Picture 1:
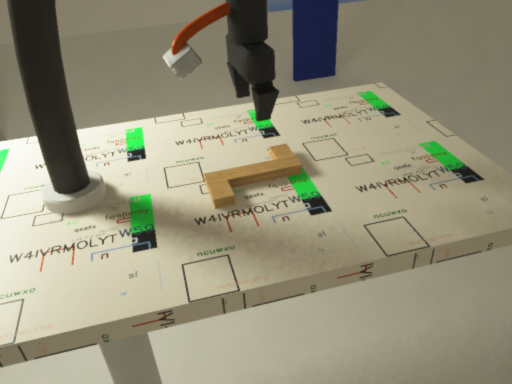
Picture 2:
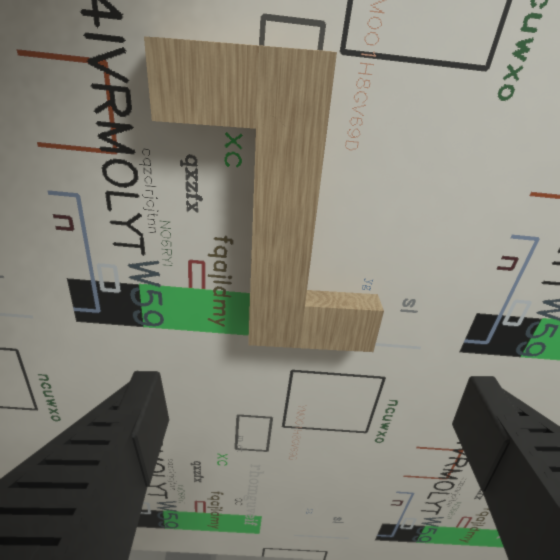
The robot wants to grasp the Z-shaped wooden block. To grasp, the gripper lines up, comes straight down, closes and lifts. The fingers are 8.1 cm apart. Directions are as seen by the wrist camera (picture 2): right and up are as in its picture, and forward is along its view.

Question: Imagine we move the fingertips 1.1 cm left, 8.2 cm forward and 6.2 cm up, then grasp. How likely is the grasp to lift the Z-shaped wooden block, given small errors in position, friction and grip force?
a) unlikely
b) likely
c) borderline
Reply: b
